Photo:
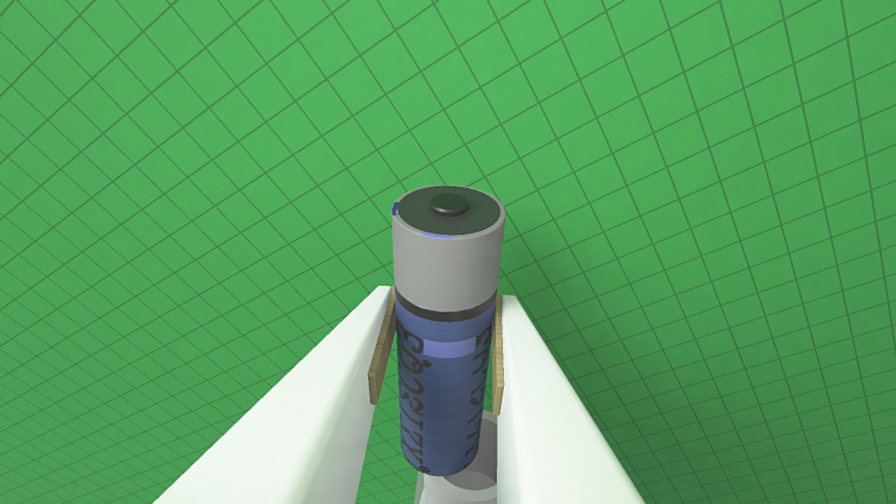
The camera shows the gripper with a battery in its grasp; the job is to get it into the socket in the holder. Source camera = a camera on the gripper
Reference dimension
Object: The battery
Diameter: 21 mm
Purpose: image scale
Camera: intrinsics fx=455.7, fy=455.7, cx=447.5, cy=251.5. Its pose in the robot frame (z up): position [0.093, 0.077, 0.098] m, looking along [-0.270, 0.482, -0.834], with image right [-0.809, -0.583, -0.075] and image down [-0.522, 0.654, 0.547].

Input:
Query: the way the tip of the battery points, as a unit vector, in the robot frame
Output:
[-0.56, 0.83, 0.00]

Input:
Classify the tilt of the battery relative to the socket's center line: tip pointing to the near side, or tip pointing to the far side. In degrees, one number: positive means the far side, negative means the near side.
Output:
0

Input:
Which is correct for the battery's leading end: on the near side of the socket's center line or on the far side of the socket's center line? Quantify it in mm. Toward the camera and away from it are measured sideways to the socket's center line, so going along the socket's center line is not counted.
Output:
1.9 mm to the far side

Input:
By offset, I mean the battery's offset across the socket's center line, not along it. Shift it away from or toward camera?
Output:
Toward

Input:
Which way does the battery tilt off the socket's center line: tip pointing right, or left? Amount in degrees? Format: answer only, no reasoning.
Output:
2 degrees left
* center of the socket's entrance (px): (472, 450)
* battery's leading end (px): (439, 439)
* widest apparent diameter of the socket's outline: 81 px
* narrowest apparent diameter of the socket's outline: 73 px
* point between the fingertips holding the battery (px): (446, 302)
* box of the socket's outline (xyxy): [432, 416, 513, 490]
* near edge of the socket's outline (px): (474, 490)
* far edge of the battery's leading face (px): (441, 407)
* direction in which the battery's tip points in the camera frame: [-0.03, 0.83, 0.55]
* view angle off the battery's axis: 34 degrees
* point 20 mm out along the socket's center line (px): (475, 401)
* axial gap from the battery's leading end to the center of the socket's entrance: 1.7 mm
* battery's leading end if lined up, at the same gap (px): (473, 446)
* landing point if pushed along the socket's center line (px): (440, 443)
